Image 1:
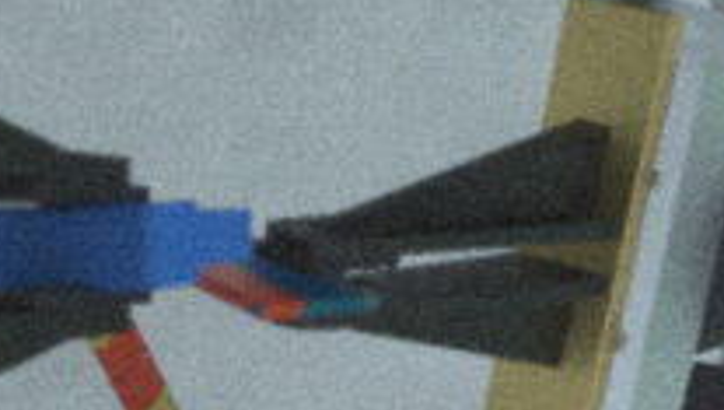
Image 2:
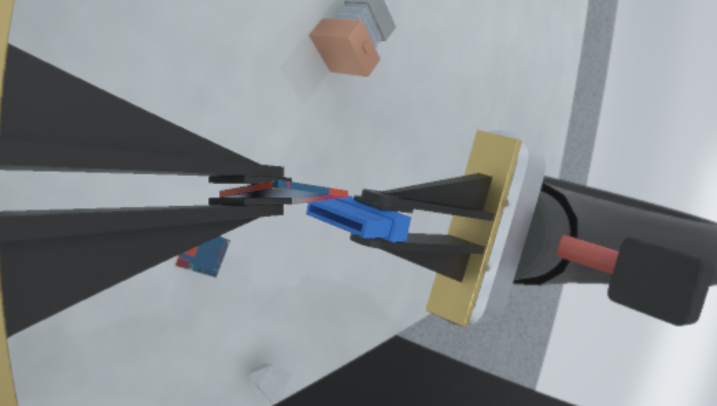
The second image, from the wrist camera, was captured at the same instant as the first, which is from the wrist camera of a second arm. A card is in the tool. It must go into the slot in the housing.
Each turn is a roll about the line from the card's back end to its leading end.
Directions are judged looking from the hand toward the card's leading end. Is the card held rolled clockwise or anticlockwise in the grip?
anticlockwise
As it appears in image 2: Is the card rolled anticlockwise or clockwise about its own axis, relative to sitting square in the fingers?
anticlockwise
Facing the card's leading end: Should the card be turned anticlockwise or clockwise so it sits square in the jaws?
anticlockwise
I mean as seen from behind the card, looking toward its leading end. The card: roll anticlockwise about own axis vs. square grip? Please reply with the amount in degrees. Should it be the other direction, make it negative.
7.0
